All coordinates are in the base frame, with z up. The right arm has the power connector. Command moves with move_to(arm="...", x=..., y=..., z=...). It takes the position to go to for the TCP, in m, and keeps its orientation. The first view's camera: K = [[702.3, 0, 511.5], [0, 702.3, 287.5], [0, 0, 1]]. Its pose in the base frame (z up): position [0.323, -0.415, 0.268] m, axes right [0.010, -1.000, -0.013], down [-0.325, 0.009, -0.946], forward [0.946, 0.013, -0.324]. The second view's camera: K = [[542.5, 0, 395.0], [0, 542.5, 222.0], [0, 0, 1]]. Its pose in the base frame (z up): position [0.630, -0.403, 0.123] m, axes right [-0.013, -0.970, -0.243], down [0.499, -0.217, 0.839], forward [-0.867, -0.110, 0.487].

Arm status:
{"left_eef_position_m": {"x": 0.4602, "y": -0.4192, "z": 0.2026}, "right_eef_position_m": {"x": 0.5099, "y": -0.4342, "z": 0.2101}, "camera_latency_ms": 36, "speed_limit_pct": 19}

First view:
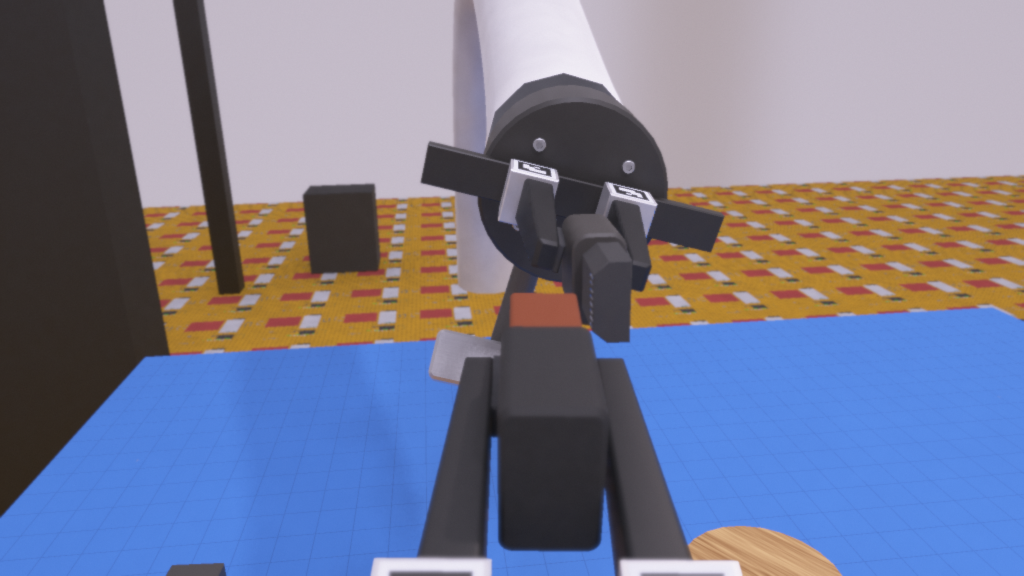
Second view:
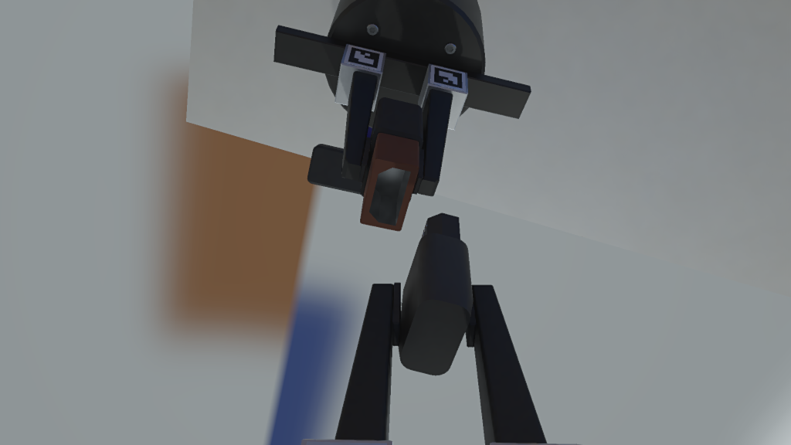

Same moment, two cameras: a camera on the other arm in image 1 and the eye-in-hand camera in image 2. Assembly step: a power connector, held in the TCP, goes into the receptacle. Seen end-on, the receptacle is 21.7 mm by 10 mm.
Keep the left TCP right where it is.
move_to(arm="left", x=0.4602, y=-0.4192, z=0.2026)
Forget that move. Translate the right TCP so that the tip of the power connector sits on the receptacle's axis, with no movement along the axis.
move_to(arm="right", x=0.5103, y=-0.4170, z=0.2051)
